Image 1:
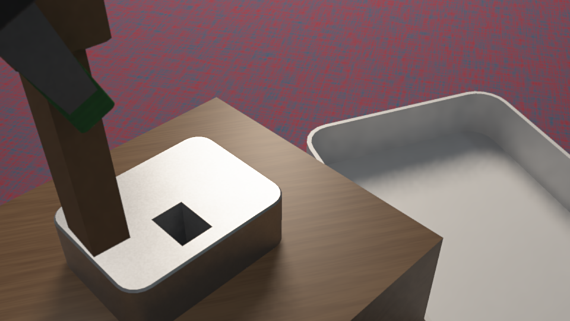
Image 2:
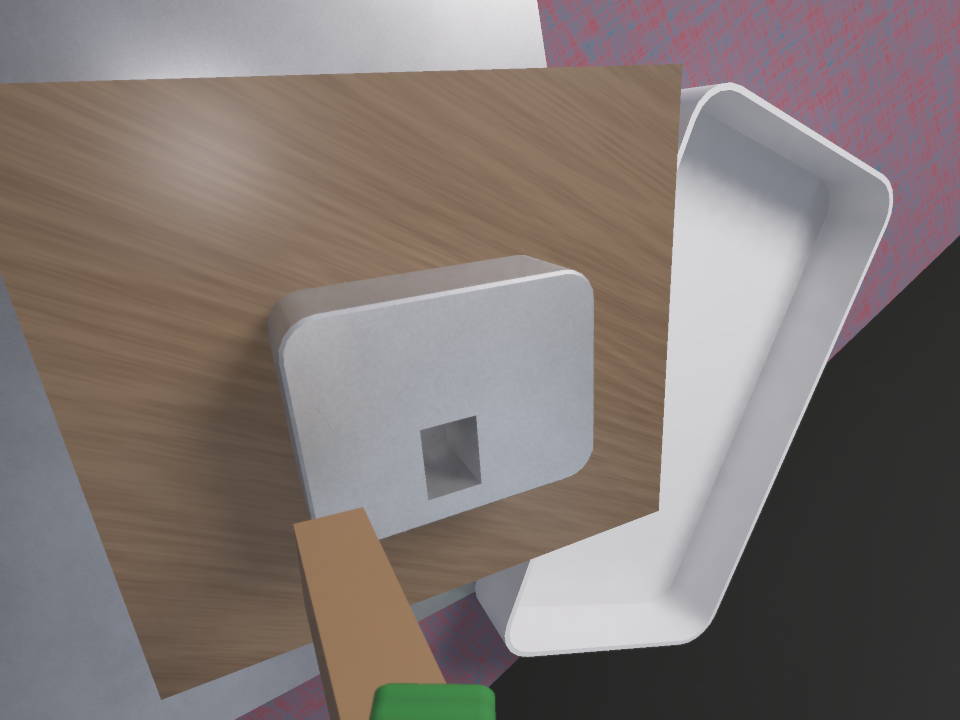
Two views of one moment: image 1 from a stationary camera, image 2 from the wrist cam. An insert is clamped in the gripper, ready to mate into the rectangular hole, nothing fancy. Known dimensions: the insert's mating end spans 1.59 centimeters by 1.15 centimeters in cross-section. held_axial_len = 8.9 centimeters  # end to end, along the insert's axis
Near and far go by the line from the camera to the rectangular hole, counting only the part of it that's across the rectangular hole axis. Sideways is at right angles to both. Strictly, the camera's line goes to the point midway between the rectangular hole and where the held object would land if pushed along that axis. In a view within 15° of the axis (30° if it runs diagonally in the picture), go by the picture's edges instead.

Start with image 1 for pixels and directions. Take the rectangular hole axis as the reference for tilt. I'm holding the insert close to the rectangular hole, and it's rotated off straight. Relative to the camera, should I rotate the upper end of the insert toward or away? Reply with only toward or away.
toward
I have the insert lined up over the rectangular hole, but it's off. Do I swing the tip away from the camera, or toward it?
Away from the camera.
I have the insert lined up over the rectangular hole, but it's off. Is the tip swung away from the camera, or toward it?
Toward the camera.
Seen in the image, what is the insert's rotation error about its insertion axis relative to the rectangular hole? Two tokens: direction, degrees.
clockwise 4
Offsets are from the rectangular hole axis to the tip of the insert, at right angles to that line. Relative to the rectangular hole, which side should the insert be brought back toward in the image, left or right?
Right
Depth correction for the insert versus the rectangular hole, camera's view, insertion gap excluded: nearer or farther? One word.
farther
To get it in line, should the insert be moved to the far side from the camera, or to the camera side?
To the far side from the camera, 14 mm.
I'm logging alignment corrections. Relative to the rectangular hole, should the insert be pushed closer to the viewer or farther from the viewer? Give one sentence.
It should be pushed farther from the viewer.
